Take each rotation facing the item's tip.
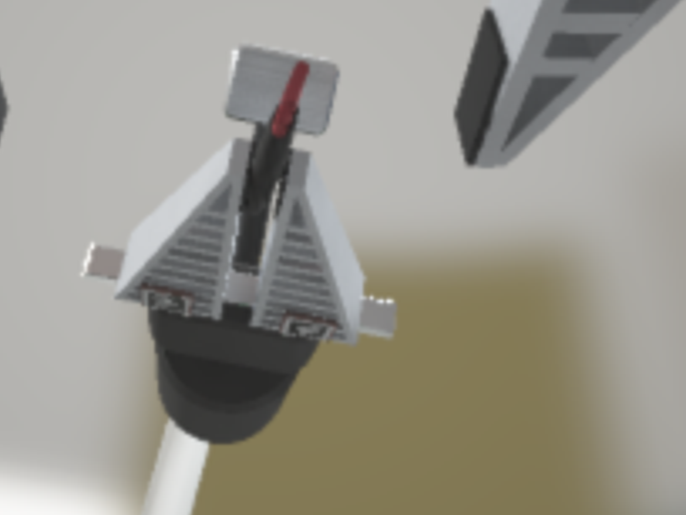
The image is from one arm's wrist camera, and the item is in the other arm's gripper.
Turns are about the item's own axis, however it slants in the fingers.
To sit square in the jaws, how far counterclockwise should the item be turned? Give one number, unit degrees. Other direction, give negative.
10
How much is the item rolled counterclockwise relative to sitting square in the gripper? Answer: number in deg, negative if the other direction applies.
-10
